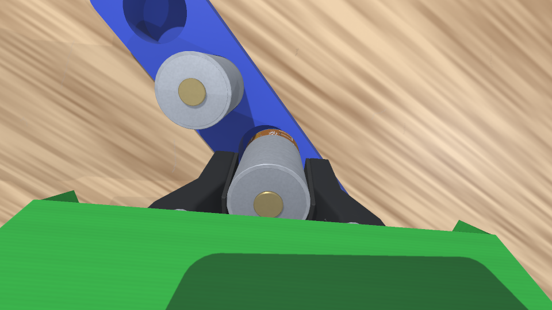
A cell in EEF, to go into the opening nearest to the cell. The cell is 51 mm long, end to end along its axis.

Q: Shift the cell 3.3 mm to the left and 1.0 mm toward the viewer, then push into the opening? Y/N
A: Yes. It's already straight, so go ahead.
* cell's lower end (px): (272, 154)
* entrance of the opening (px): (265, 152)
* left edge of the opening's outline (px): (238, 148)
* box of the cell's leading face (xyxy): [245, 128, 299, 179]
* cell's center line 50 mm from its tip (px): (268, 203)
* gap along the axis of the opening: 0.1 mm
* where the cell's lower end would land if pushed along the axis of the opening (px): (272, 154)
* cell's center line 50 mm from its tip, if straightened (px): (268, 203)
